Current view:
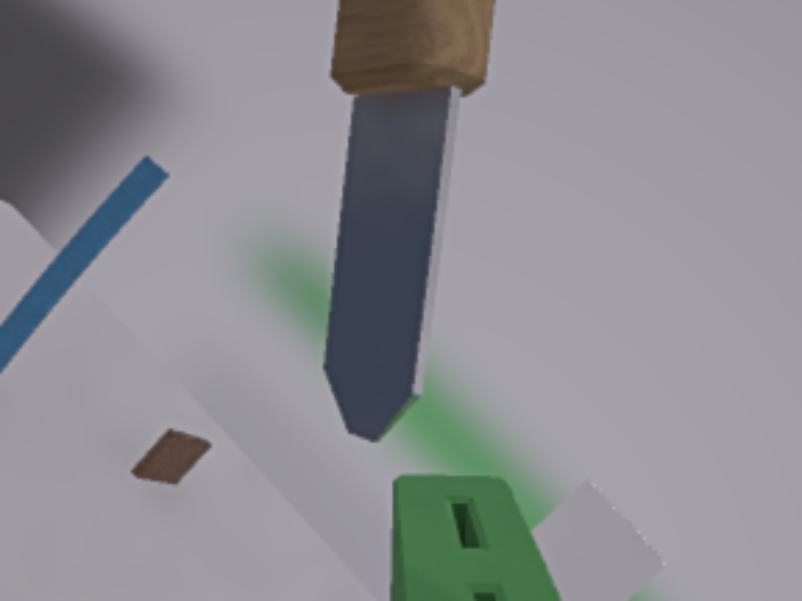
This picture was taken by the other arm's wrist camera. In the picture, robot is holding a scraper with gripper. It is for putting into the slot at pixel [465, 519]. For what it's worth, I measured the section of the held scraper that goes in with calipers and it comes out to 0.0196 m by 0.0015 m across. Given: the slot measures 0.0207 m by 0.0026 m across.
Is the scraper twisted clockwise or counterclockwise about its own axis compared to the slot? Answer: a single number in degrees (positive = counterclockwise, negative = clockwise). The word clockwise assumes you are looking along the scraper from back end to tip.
37.8
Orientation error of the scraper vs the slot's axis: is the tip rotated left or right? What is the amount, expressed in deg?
left, 6.0°
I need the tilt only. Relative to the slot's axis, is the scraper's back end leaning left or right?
right
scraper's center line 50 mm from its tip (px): [406, 74]
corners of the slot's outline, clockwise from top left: [450, 497], [467, 497], [482, 546], [463, 545]
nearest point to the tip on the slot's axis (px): [470, 434]
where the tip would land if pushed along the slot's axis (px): [362, 526]
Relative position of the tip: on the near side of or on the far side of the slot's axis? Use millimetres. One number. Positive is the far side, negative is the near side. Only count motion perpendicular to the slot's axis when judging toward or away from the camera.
-4.3
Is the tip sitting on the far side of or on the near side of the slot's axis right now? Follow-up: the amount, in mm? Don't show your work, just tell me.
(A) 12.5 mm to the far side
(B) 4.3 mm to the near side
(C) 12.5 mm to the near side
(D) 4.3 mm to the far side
B
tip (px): [362, 437]
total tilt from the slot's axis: 6.9°
